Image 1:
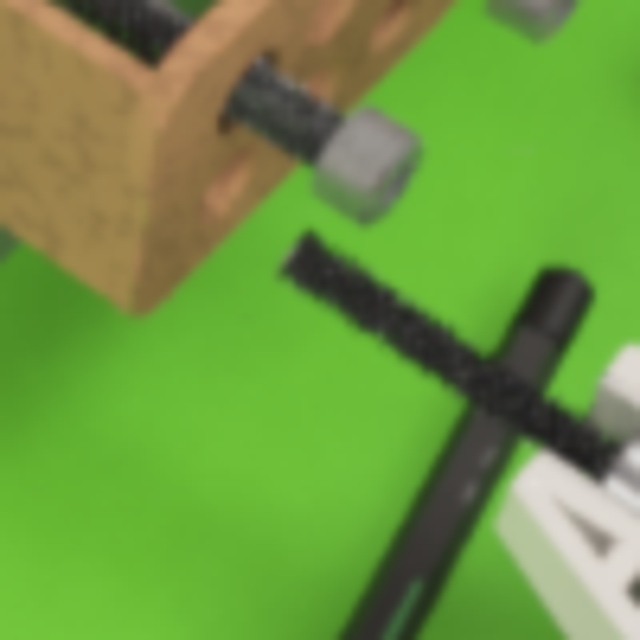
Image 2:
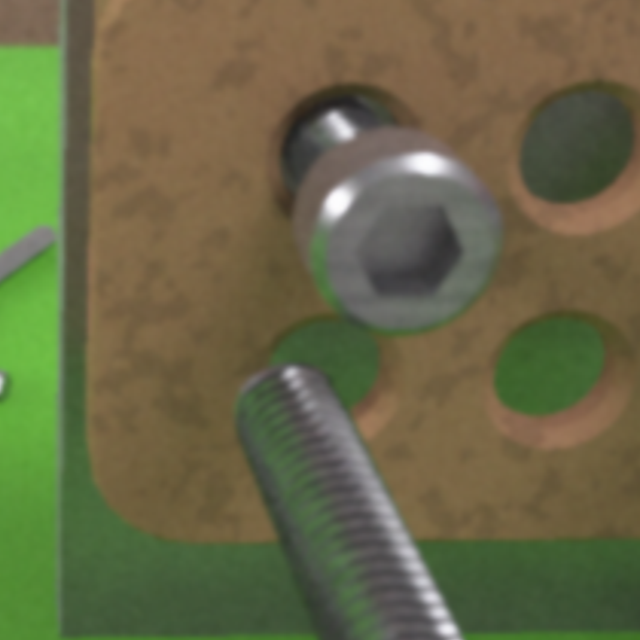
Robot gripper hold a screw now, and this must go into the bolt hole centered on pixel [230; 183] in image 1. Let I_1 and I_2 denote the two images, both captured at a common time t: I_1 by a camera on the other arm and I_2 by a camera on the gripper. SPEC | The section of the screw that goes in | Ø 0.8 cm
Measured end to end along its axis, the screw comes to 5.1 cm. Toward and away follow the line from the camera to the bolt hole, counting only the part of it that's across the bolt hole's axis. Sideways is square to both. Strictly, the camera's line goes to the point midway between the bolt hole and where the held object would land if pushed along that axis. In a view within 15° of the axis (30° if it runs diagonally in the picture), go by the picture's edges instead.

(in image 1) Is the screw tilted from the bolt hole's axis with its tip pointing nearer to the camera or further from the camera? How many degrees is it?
nearer, 9.0°
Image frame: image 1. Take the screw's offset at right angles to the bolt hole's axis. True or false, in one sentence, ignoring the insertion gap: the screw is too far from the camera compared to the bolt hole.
False, it is not too far from the camera.
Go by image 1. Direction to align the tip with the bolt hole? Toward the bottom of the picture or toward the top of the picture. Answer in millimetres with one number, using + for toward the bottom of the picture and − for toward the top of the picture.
-3
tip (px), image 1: [292, 251]
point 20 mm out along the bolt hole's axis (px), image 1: [365, 272]
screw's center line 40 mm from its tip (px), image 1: [585, 451]
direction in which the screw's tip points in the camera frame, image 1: [-0.78, -0.56, 0.27]
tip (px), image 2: [285, 406]
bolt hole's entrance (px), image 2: [329, 382]
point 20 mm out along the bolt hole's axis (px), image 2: [384, 498]
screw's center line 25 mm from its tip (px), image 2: [383, 629]
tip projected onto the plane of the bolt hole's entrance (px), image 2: [258, 339]
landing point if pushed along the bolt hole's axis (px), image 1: [204, 193]
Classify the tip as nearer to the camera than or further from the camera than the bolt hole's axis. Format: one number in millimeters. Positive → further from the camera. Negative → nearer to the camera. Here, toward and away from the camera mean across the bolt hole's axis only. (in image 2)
-6
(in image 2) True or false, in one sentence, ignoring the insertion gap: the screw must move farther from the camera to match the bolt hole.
True, it must move farther from the camera.
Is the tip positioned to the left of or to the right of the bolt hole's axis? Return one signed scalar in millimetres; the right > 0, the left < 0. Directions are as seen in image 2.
-4
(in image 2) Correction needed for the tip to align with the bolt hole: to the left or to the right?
right
